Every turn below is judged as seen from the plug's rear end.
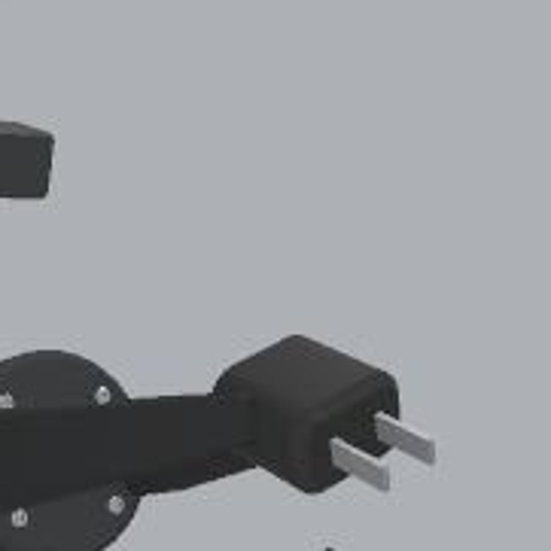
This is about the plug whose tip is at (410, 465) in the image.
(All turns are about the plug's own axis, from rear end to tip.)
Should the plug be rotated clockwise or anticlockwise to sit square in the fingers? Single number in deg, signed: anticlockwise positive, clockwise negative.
22
